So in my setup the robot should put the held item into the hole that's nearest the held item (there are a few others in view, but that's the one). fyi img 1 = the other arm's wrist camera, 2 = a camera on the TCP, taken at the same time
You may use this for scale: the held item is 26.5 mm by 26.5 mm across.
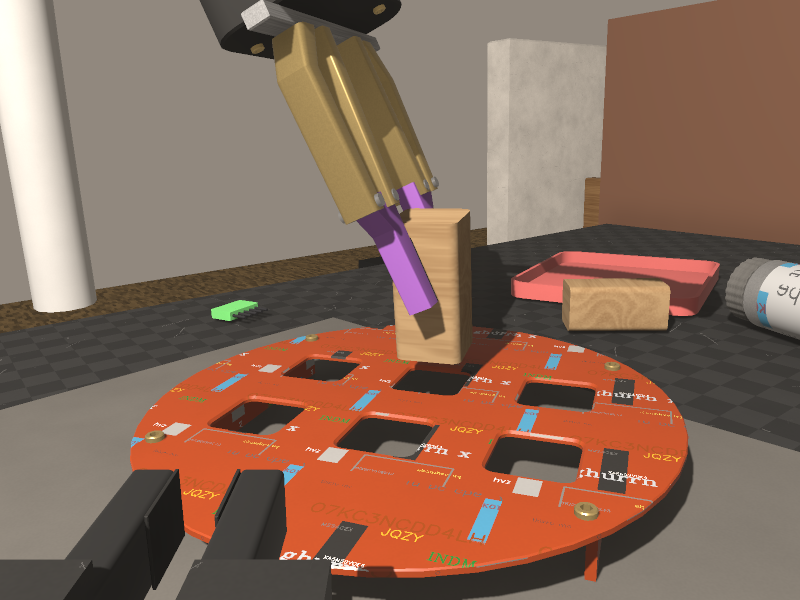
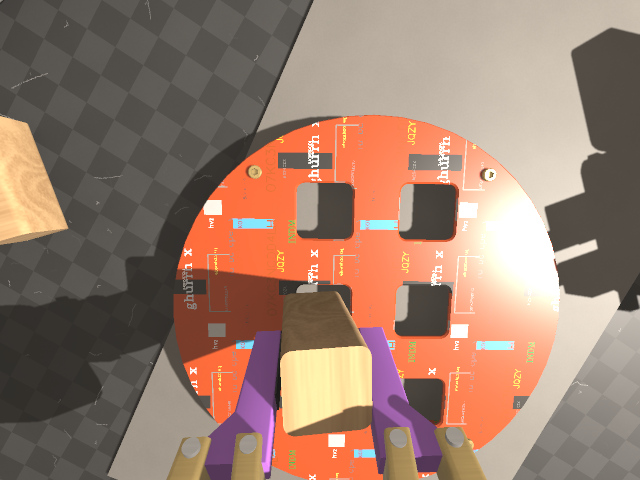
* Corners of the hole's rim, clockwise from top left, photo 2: (296, 285), (350, 285), (349, 337), (296, 336)
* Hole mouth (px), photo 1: (432, 379)
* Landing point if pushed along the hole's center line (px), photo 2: (313, 311)
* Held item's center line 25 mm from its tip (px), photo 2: (317, 344)
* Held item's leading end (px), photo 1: (435, 348)
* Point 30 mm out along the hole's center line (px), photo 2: (325, 337)
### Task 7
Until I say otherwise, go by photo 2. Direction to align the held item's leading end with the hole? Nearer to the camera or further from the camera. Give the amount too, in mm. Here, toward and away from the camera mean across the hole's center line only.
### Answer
0.3 mm further
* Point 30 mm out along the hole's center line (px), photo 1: (430, 308)
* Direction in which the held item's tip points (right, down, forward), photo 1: [0.05, 0.94, 0.33]
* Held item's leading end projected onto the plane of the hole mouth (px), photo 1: (436, 374)
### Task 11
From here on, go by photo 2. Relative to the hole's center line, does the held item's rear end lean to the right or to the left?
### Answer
Right
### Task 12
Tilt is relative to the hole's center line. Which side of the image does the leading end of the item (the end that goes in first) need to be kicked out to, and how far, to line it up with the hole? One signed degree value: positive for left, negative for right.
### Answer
-5°
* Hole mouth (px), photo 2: (323, 311)
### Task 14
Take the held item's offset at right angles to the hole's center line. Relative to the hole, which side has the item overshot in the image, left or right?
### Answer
Left
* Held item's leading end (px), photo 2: (313, 319)
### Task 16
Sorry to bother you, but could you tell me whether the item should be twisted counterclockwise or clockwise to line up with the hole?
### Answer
Clockwise
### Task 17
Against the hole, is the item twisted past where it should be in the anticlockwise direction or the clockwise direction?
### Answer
anticlockwise
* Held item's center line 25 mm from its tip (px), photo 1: (433, 290)
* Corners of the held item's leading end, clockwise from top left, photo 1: (414, 334), (474, 338), (459, 365), (394, 359)
